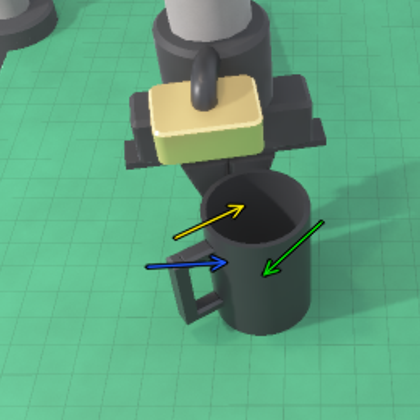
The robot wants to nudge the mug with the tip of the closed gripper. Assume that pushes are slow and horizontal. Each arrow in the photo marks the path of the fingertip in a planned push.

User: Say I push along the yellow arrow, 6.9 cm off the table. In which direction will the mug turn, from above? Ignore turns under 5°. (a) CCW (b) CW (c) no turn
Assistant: b
